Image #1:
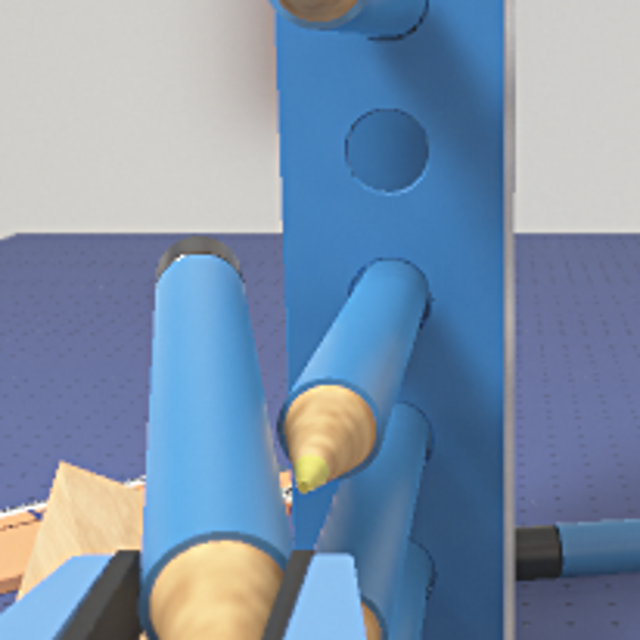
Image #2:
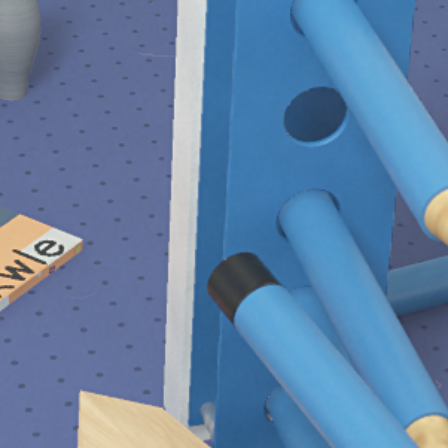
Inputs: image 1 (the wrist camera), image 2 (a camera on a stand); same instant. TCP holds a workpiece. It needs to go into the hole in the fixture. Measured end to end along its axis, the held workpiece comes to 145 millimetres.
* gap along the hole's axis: 37.2 mm
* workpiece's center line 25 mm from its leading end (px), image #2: (284, 336)
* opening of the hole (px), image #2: (316, 116)
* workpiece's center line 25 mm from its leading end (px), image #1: (201, 313)
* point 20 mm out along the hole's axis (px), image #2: (340, 157)
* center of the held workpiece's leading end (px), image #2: (232, 274)
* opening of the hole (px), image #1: (387, 151)
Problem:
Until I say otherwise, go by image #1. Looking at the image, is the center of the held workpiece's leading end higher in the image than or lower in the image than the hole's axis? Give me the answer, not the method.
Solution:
lower
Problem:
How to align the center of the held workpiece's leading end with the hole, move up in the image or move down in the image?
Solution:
up
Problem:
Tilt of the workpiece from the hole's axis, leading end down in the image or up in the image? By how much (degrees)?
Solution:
up, 5°
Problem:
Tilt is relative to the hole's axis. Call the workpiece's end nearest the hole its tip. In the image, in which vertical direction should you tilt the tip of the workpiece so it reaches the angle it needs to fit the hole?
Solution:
Down
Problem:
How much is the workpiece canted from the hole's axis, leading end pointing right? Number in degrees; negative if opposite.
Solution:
-14
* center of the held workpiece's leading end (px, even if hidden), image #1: (199, 274)
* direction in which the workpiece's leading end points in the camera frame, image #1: [-0.24, -0.28, 0.93]
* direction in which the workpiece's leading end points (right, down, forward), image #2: [-0.59, -0.54, 0.60]
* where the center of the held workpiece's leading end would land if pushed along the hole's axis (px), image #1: (241, 243)
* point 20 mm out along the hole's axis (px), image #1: (378, 160)
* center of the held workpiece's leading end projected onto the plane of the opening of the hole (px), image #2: (194, 193)
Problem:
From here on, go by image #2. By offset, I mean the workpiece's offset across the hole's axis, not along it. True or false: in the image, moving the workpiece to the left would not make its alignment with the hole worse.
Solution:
False
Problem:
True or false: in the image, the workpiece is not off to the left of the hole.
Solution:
False
